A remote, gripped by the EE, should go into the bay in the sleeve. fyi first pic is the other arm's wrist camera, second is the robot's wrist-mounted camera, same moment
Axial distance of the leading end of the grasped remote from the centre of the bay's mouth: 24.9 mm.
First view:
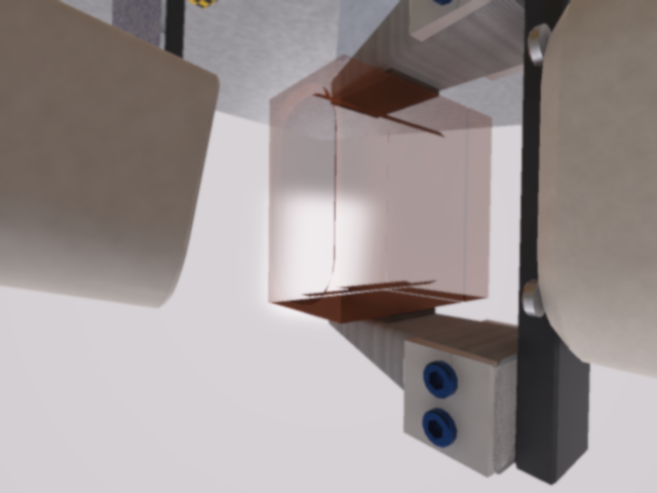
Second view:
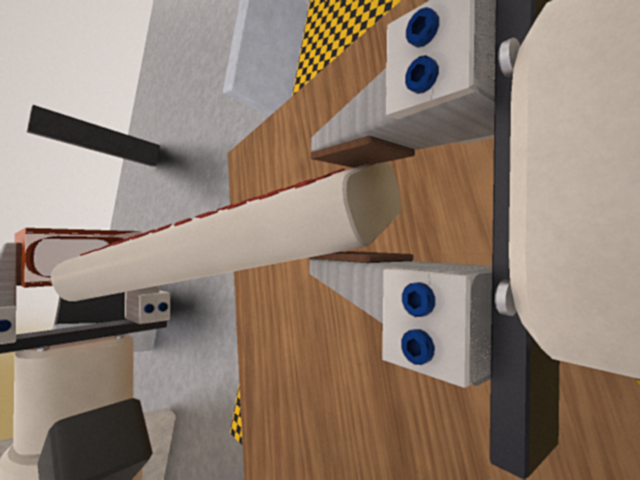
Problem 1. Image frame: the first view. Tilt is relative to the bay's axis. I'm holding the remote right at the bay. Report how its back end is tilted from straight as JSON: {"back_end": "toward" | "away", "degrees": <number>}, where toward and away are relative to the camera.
{"back_end": "away", "degrees": 10}
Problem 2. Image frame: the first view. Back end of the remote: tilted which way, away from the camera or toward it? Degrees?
Away from the camera, 10°
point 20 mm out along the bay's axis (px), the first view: (208, 187)
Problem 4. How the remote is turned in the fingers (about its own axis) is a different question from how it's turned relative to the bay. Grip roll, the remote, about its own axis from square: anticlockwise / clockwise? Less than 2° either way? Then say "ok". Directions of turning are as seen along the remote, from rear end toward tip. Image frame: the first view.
anticlockwise
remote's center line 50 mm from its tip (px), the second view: (167, 251)
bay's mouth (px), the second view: (88, 256)
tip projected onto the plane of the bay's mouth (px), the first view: (315, 197)
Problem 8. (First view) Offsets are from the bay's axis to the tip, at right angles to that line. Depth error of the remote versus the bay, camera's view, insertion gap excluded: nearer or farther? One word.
nearer
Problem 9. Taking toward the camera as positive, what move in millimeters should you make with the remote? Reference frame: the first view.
-6.1 mm
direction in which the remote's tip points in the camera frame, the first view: [0.84, 0.24, 0.48]
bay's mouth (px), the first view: (299, 196)
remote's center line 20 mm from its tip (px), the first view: (41, 137)
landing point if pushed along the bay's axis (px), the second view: (87, 268)
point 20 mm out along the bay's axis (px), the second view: (99, 256)
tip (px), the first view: (191, 184)
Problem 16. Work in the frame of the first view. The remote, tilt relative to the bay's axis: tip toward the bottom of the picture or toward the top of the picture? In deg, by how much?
down, 12°
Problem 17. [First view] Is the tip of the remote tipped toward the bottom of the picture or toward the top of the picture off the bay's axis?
down
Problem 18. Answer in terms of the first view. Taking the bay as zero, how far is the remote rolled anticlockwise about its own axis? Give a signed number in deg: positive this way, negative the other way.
21
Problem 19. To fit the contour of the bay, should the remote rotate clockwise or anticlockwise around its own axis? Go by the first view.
clockwise
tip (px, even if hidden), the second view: (100, 269)
